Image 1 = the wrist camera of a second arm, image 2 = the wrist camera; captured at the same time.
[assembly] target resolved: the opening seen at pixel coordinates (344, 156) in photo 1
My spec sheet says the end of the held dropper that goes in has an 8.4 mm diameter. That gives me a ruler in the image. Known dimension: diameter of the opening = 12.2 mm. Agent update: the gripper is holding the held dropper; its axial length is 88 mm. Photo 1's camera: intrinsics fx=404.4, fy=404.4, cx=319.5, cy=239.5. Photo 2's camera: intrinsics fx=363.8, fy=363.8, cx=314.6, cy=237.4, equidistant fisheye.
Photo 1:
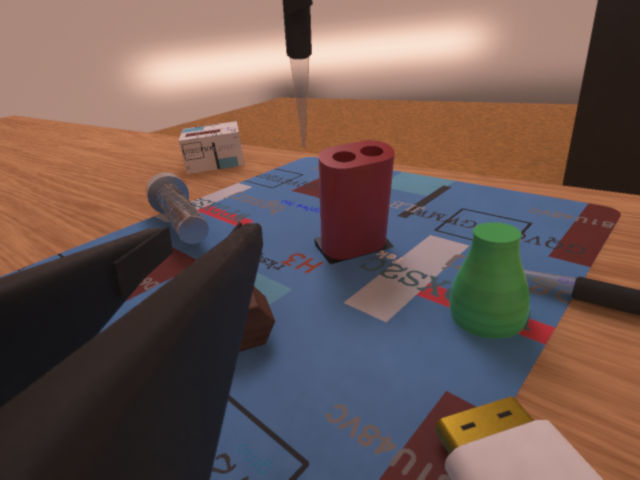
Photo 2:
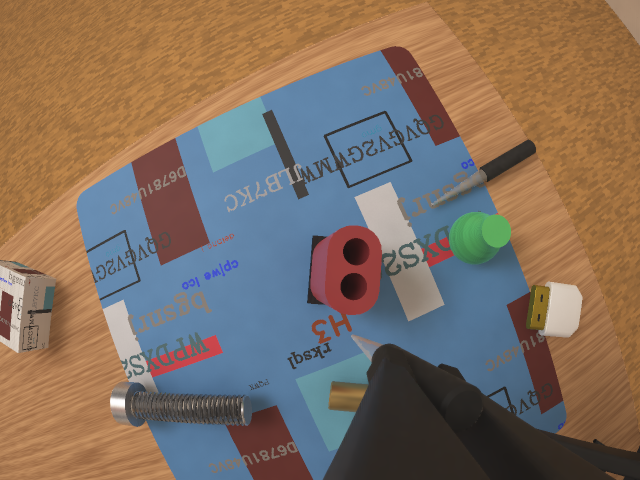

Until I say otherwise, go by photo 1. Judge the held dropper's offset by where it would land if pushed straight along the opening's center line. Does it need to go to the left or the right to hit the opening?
right

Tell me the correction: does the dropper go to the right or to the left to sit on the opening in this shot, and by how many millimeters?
To the right, 19.8 millimeters

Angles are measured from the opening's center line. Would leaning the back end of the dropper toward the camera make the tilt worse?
Yes

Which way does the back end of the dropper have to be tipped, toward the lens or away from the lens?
Away from the lens

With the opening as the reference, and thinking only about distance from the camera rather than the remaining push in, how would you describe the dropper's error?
Closer to the camera than the target
